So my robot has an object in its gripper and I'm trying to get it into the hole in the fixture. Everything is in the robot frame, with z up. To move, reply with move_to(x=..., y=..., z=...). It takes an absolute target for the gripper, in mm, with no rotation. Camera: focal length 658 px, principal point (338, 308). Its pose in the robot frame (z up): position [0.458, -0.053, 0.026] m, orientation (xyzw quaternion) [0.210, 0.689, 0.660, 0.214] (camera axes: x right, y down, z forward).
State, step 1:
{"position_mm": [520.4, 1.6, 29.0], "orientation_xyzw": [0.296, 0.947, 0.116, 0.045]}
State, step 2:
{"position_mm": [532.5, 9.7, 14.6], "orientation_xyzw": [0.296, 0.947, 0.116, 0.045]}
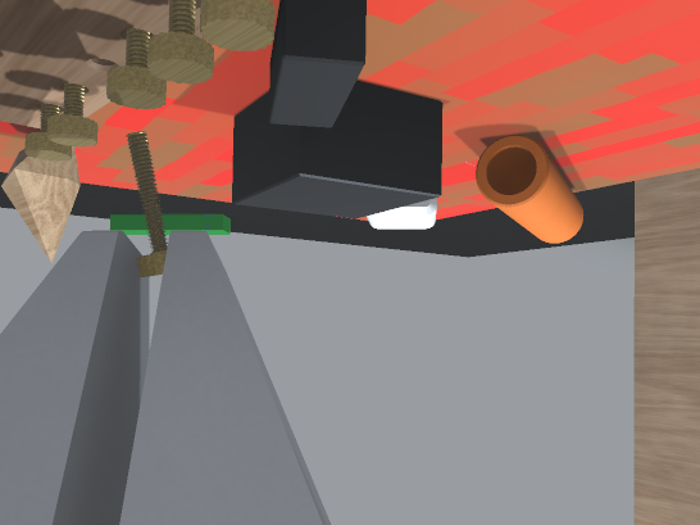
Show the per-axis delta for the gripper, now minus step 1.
[12.1, 8.1, -14.4]
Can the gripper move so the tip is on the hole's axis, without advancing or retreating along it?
move_to(x=535.4, y=6.0, z=14.6)
